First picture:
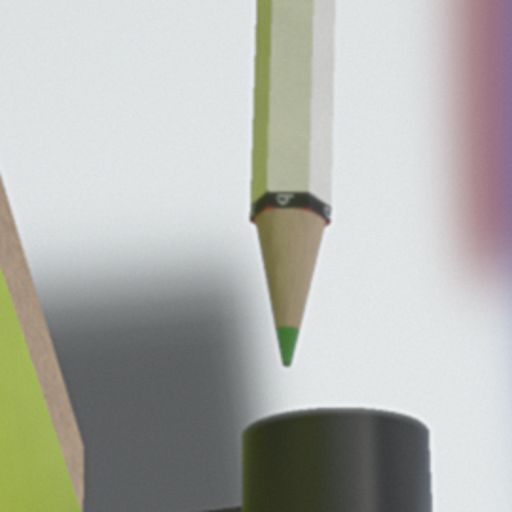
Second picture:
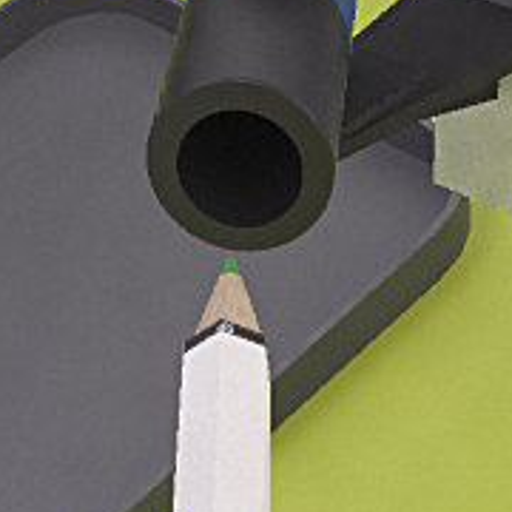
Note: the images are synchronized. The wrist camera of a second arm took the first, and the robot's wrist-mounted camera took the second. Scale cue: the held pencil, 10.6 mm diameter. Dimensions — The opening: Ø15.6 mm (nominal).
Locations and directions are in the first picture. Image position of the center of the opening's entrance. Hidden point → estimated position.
(336, 432)
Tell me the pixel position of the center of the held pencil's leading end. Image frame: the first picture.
(286, 365)
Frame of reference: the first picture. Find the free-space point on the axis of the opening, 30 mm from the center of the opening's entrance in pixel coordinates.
(331, 212)
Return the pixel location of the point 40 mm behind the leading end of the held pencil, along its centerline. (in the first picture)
(294, 69)
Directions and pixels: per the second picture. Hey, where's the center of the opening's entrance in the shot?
(239, 171)
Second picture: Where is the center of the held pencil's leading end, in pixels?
(231, 261)
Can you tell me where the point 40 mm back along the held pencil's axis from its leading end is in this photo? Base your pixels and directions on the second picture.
(223, 484)
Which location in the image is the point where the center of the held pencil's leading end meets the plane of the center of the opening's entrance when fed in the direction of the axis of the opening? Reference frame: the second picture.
(239, 216)
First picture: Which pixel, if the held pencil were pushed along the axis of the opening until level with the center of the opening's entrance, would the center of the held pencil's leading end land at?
(287, 435)
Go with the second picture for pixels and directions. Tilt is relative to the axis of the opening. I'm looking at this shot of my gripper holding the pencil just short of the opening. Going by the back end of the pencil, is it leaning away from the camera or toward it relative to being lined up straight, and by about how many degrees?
Toward the camera, 4.0°
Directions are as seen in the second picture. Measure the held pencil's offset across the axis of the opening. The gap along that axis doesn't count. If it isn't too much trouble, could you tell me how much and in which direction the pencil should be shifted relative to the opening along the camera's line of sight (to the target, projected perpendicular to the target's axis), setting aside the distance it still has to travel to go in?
6 mm toward the camera
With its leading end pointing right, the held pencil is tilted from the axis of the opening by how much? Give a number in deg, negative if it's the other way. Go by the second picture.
-5.0
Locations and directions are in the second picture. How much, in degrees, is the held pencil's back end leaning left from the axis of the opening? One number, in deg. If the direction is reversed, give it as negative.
-5.0
